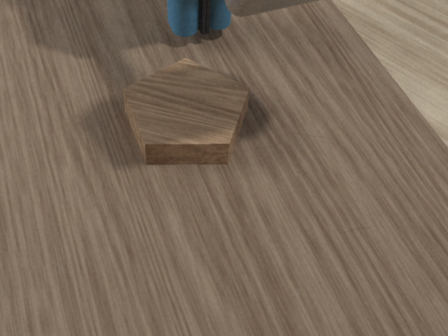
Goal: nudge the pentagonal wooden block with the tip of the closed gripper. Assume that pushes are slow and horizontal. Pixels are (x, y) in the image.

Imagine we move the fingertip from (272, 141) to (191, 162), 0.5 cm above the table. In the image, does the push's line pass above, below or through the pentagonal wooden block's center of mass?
Below it

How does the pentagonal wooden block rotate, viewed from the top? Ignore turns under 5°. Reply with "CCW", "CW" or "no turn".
CW
